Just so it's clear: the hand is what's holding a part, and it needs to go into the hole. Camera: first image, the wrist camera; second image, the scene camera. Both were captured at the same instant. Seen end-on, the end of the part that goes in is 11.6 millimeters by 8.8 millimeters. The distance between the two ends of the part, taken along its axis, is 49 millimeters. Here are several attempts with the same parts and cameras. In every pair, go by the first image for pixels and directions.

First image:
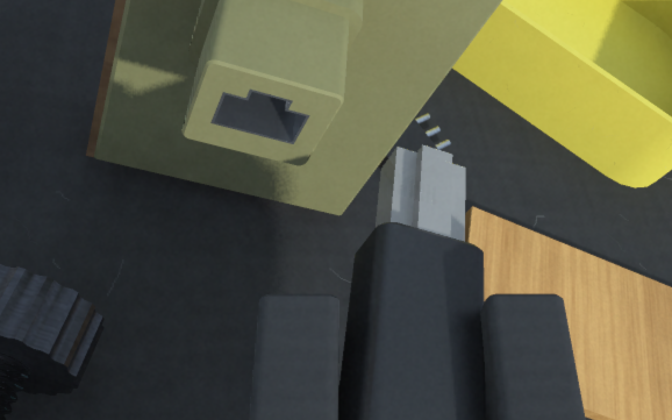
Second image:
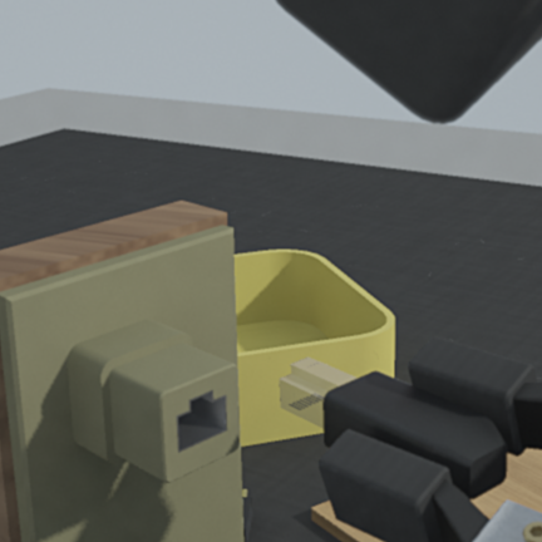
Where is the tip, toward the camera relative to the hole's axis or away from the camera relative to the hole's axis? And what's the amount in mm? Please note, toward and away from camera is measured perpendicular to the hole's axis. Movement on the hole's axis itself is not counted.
Away, 9.0 mm
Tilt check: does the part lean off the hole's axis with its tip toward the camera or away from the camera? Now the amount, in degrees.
Away, 1°
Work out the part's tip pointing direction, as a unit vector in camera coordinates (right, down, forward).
[0.09, -0.75, 0.65]

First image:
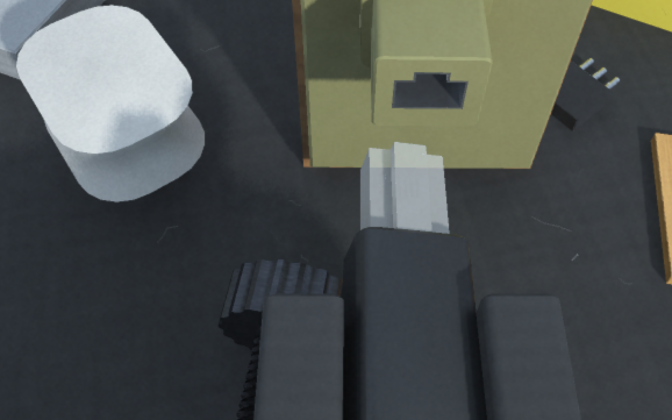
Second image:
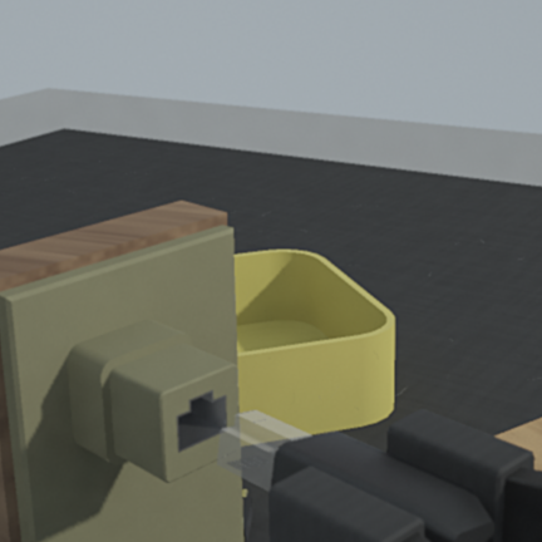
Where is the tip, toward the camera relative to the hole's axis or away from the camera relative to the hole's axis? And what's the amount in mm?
Toward, 5.8 mm
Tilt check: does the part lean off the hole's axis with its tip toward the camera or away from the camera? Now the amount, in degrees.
0°
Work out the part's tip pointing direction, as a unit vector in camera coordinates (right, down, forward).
[-0.02, -0.78, 0.62]

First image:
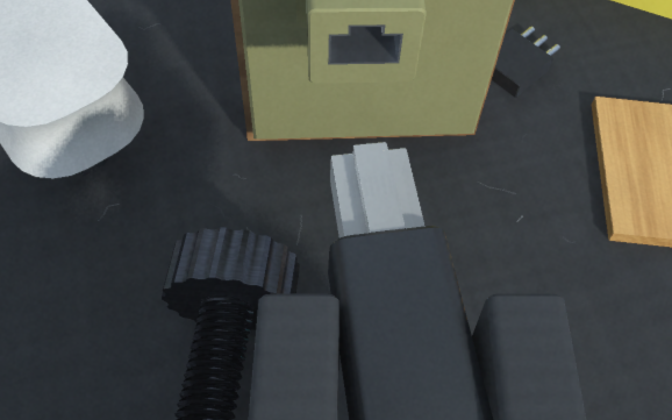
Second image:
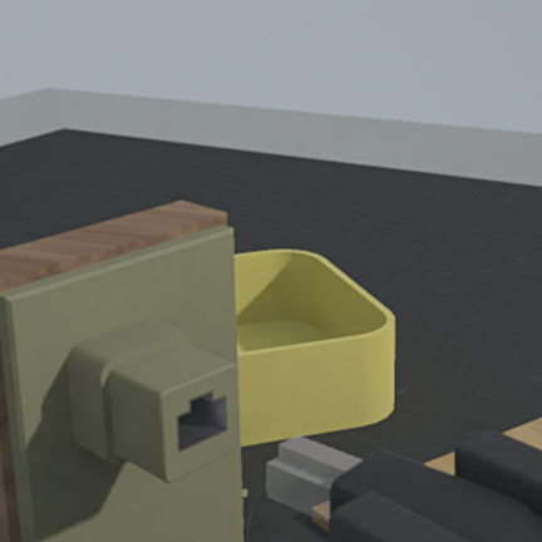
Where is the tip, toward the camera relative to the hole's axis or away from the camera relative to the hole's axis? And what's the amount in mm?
Toward, 0.7 mm
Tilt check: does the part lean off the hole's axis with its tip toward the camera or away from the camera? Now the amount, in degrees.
Toward, 1°
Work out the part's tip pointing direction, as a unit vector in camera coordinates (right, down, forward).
[-0.17, -0.78, 0.60]

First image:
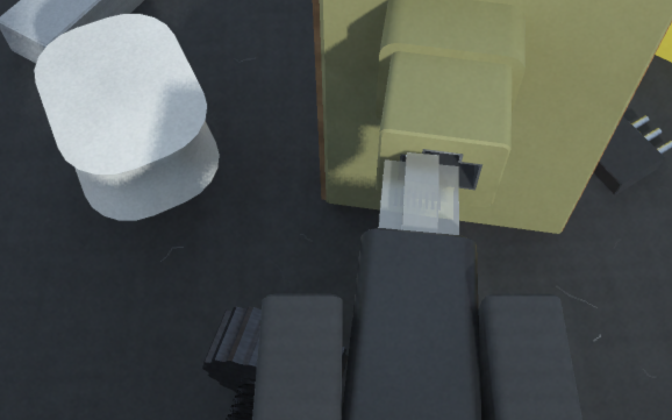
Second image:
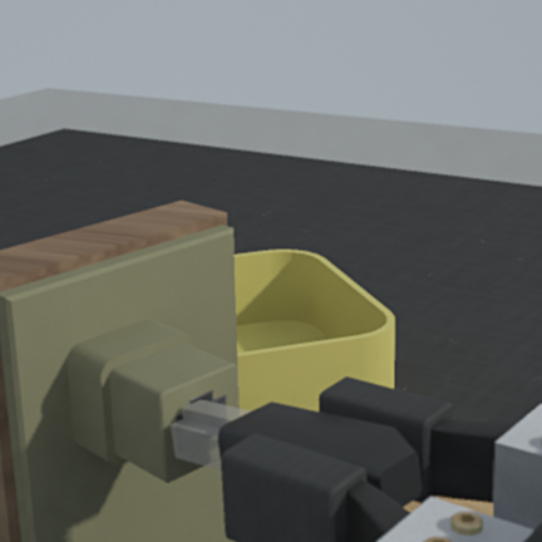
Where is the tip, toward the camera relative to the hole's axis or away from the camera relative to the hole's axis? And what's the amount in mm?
Toward, 0.1 mm
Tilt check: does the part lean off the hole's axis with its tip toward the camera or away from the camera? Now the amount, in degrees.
Away, 8°
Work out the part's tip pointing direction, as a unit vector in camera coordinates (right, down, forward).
[0.07, -0.70, 0.71]

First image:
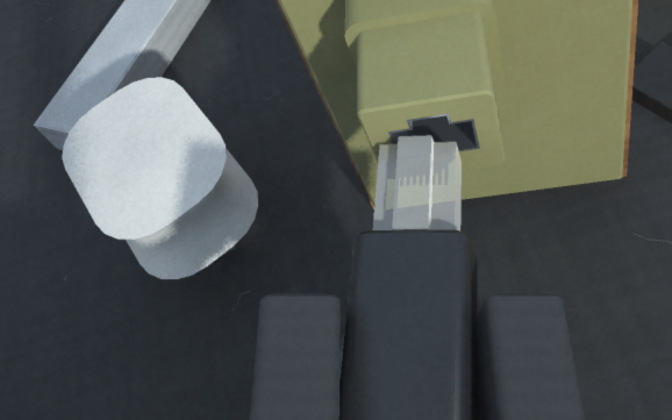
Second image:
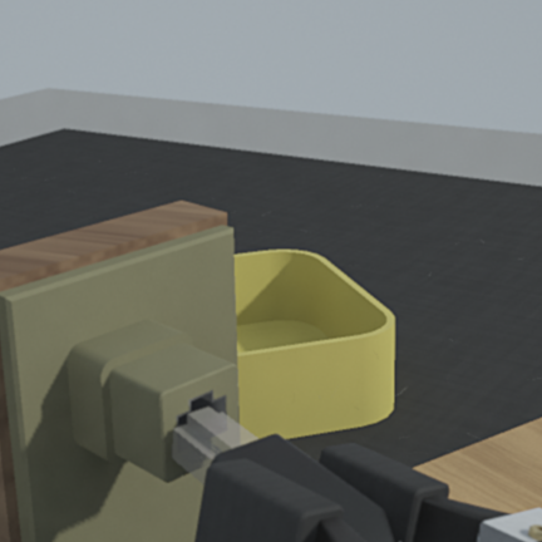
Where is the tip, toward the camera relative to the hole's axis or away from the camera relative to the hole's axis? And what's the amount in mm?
Away, 1.4 mm
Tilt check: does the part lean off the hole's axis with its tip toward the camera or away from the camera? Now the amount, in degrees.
Toward, 6°
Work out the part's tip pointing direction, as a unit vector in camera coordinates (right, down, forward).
[0.07, -0.85, 0.53]
